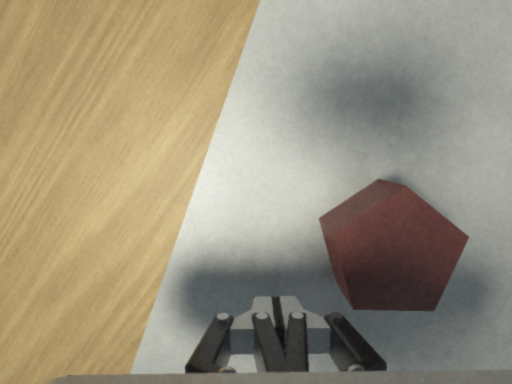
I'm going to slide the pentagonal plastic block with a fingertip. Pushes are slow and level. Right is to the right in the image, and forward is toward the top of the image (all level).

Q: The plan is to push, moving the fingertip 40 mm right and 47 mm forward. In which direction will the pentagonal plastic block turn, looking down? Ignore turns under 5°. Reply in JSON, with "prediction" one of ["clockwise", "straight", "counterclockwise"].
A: {"prediction": "clockwise"}

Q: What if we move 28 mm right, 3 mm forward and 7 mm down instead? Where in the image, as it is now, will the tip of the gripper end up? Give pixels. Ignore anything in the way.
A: (332, 293)
